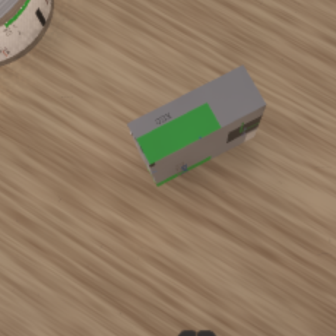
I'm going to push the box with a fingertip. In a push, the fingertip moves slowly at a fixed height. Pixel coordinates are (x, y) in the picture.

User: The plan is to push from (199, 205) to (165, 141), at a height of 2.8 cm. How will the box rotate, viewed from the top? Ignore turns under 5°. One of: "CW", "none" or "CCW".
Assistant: CW

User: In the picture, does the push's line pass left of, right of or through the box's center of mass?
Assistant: Left of it

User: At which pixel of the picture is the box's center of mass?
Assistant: (196, 130)

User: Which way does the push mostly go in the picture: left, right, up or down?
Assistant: up
